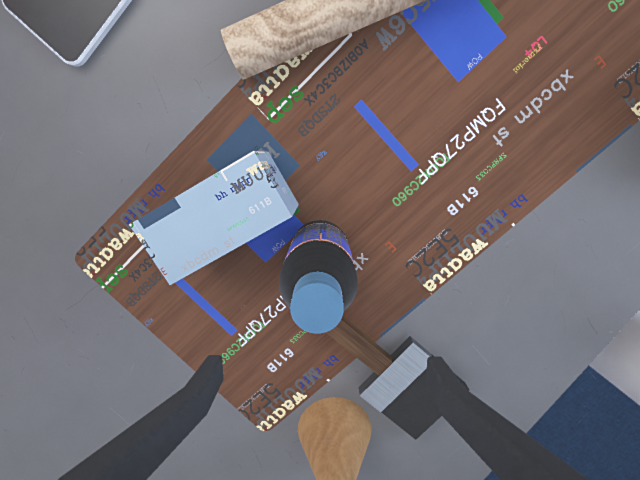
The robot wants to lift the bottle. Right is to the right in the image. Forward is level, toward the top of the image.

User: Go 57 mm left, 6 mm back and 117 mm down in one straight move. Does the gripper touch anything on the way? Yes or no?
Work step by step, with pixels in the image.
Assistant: Path of the gripper's tip: [324, 369] to [241, 284]
Height above the table: 189 mm to 72 mm
After 69 mm, a finger hits the bottle at [342, 305].
Answer: Yes
